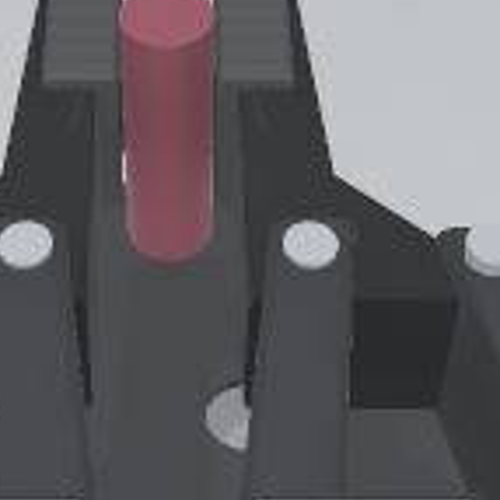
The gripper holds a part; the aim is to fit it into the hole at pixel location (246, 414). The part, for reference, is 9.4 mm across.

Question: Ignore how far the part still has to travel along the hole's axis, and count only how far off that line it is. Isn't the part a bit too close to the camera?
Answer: No
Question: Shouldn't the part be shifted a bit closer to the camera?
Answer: Yes
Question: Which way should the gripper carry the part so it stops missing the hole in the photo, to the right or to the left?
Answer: It should carry it to the right.
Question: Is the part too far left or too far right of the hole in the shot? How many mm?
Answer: Left, 9 mm
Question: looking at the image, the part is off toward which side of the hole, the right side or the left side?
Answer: the left side
